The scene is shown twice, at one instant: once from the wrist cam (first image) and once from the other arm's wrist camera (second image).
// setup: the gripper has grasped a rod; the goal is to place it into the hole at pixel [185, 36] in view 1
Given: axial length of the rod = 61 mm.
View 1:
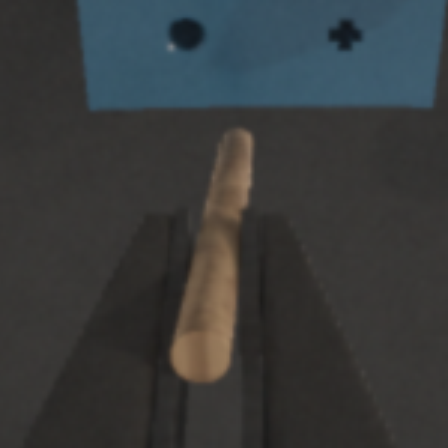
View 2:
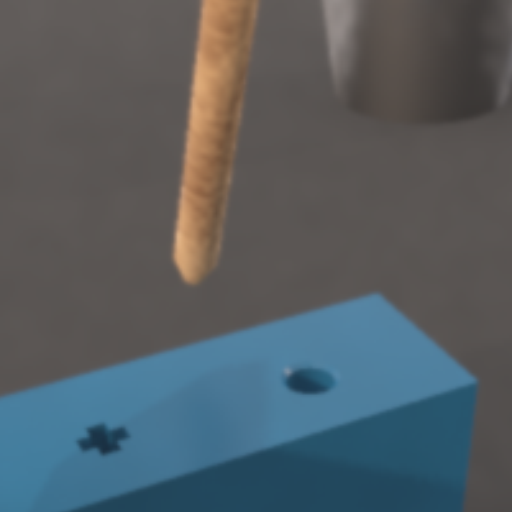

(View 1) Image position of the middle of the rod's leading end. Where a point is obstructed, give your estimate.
(238, 139)

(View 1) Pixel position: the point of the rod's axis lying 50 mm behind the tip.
(211, 291)

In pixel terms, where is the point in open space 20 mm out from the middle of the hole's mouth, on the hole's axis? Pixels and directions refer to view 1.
(180, 105)

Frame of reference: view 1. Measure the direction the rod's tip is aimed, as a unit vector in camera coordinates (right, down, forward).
[0.04, -0.44, 0.90]

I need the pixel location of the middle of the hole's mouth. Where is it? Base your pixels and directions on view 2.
(310, 377)

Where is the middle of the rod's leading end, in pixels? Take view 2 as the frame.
(193, 277)

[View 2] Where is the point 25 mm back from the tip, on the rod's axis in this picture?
(222, 59)

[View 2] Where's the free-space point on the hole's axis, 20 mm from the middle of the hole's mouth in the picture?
(310, 193)

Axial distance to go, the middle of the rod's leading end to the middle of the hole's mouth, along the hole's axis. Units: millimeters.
7 mm

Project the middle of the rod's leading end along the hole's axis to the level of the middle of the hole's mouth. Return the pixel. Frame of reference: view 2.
(198, 336)

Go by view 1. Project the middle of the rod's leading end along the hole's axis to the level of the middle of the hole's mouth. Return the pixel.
(237, 113)

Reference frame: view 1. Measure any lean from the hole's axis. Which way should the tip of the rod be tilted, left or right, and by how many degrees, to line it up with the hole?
Left, 4 degrees

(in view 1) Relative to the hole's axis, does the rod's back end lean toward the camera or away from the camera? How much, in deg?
Toward, 16 degrees

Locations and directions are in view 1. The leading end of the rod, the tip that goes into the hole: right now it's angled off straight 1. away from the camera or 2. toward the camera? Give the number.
1

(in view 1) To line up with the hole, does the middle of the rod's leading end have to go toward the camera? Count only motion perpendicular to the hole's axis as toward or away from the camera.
Yes

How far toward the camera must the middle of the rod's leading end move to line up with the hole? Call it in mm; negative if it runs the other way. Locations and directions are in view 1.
+13

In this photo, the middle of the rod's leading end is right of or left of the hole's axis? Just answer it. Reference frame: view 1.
Right

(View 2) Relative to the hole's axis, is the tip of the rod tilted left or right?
Left

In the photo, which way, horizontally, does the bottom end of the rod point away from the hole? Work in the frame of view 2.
Left
